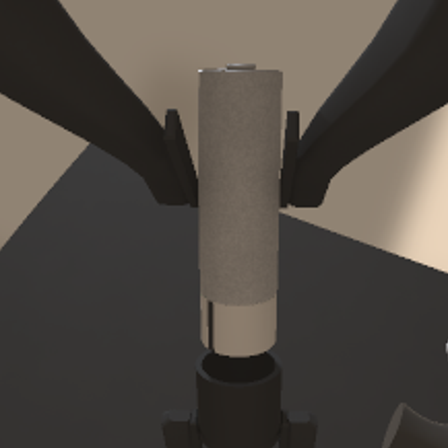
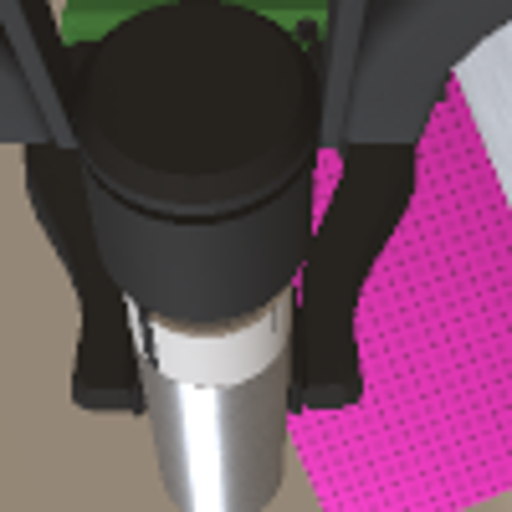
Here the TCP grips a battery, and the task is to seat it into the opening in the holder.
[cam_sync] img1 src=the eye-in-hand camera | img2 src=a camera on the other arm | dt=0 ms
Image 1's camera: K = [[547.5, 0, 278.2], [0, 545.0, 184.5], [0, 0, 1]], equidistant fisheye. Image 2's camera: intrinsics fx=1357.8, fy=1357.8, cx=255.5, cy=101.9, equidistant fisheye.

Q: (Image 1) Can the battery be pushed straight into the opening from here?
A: Yes. It's lined up and straight, so guide it straight in.
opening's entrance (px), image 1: (238,363)
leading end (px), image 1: (238,339)
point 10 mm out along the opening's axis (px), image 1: (238,329)
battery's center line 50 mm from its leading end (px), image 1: (239,137)
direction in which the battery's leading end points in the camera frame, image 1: [-0.02, 0.98, 0.21]
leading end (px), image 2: (206,258)
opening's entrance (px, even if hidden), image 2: (203,224)
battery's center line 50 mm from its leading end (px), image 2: (219,430)
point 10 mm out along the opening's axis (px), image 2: (206,271)
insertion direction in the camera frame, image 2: [0.00, -0.58, -0.82]
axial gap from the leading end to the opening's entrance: 7.1 mm
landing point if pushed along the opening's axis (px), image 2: (204,224)
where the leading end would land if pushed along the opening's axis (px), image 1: (239,363)
